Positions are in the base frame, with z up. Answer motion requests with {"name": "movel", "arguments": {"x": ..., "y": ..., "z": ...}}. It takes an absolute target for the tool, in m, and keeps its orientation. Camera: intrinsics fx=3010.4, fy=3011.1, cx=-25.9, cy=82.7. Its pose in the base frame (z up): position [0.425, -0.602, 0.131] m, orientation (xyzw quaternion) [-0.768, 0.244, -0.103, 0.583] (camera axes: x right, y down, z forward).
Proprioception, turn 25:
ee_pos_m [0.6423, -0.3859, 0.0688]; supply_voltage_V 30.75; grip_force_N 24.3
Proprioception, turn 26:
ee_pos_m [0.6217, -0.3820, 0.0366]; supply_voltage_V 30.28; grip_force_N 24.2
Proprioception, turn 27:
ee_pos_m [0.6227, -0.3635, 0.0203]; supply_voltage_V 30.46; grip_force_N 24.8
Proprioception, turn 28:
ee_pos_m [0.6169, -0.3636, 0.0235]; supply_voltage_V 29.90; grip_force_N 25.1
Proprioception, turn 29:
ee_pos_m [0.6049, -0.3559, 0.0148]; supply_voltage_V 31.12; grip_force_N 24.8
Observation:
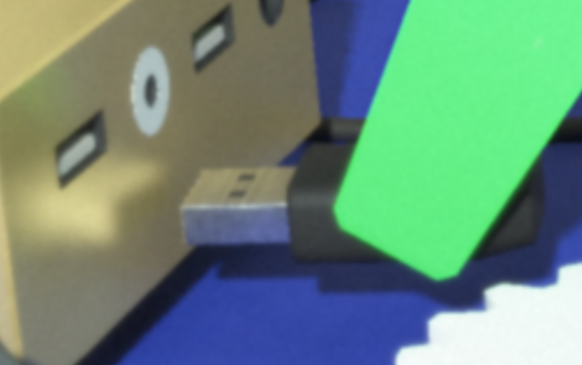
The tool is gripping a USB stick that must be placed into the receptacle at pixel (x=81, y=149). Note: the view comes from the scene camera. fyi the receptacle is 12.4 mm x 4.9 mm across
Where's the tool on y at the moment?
-0.3559 m
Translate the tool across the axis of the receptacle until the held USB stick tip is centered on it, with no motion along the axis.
{"name": "movel", "arguments": {"x": 0.5890, "y": -0.3666, "z": 0.0283}}
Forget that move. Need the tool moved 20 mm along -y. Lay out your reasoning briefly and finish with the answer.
Now at [0.6049, -0.3559, 0.0148]
Move by [0.0000, -0.0200, 0.0000]
x: 0.6049 + 0.0000 = 0.6049
y: -0.3559 - 0.0200 = -0.3759
z: 0.0148 + 0.0000 = 0.0148
Final answer: {"name": "movel", "arguments": {"x": 0.6049, "y": -0.3759, "z": 0.0148}}
